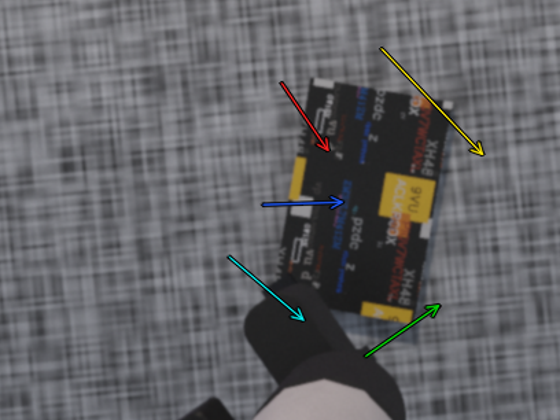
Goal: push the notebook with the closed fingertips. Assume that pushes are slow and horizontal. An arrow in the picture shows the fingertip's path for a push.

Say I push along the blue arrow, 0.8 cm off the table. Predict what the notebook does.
It slides along with almost no turn.
